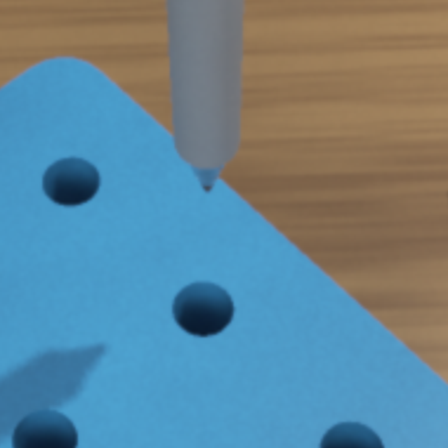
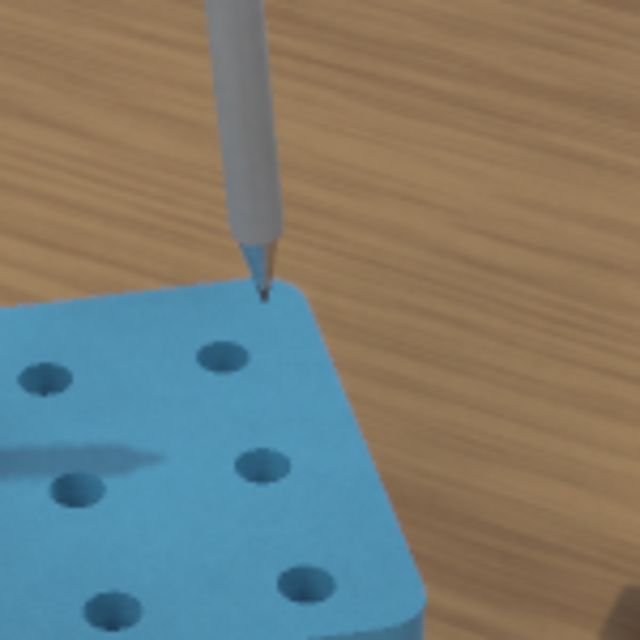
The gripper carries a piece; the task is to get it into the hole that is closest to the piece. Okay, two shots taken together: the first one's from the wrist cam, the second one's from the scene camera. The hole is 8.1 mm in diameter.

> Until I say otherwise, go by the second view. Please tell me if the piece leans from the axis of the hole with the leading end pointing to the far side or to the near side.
Far side
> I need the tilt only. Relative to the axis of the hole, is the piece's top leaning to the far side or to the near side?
Near side
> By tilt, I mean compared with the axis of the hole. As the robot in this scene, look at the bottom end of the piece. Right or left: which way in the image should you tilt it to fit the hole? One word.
left
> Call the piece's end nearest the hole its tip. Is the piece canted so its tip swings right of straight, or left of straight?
Right
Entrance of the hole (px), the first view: [203, 308]
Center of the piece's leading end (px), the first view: [207, 189]
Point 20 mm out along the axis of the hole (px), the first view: [206, 227]
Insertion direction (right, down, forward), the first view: [-0.02, 0.65, 0.76]
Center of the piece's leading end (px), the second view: [264, 302]
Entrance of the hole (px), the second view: [262, 465]
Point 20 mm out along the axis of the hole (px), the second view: [264, 351]
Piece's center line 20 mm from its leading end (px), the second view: [253, 187]
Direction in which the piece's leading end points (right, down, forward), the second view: [0.08, 0.68, 0.73]
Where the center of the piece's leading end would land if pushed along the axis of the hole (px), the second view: [262, 465]
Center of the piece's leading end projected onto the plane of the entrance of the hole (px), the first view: [202, 308]
